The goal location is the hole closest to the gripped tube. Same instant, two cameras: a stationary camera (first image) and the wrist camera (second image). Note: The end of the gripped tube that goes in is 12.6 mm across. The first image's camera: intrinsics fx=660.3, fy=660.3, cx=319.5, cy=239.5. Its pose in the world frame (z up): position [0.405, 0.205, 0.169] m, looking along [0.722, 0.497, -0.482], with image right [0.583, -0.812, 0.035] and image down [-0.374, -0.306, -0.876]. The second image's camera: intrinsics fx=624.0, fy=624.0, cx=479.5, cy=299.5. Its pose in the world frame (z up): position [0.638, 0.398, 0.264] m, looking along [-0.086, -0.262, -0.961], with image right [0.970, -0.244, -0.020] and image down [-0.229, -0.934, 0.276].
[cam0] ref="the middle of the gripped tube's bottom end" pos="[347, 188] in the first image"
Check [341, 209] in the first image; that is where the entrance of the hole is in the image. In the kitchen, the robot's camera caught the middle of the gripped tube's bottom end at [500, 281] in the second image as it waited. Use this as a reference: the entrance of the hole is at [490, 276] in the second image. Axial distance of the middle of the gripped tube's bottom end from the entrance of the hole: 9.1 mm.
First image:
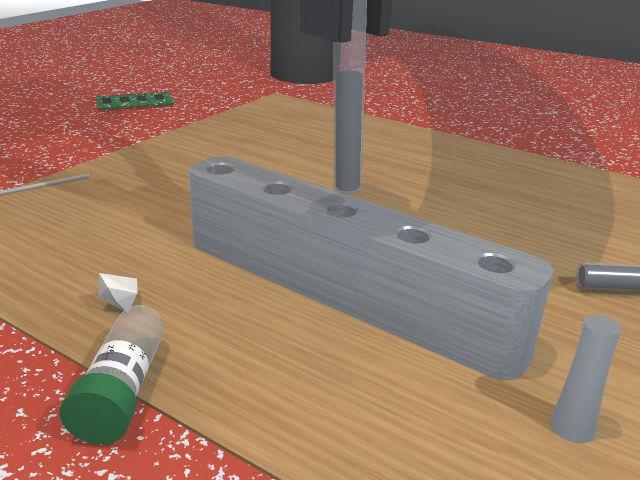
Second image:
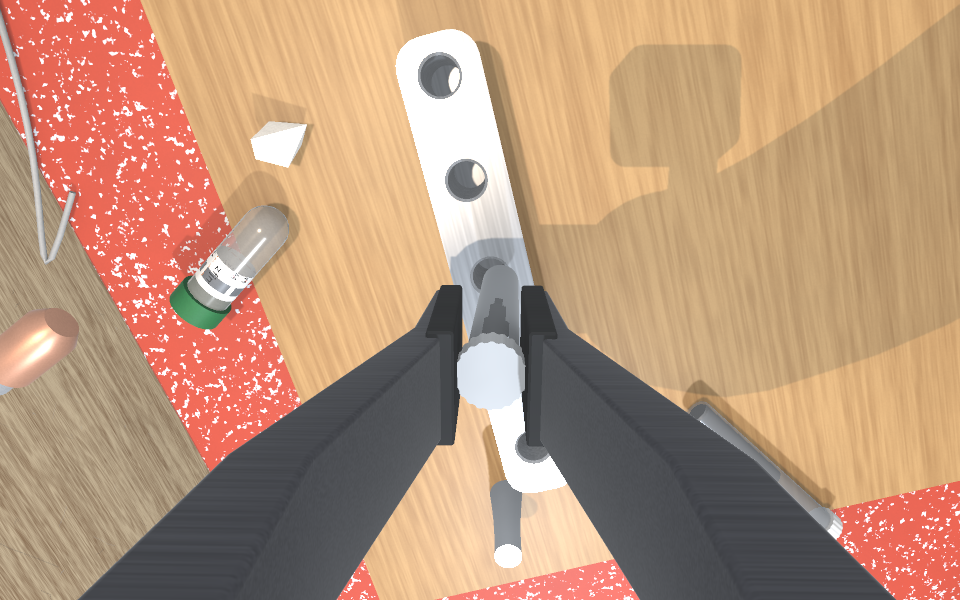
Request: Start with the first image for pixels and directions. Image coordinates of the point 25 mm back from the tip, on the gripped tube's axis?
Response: [348, 133]
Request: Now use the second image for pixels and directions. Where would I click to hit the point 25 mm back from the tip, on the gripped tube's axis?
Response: [498, 299]
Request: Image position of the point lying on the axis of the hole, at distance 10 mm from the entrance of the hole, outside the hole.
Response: [490, 283]
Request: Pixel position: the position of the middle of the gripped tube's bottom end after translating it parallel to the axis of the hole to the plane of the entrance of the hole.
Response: [500, 275]
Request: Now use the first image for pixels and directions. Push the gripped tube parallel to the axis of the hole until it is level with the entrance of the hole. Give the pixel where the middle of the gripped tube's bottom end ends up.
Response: [346, 207]
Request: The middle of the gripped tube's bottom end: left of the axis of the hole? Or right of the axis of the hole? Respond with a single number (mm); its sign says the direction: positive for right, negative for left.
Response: +2.3
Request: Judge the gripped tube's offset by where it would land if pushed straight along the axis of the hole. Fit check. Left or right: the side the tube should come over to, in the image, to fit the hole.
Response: Left
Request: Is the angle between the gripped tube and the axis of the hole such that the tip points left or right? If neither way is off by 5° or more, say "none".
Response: none
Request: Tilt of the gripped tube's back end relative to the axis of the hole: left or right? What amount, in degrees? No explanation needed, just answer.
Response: 2° left
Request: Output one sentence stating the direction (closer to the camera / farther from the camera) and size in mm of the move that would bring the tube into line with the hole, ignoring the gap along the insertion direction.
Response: Move it 2.7 mm closer to the camera.
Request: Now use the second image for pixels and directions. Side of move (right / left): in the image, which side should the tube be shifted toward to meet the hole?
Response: Left
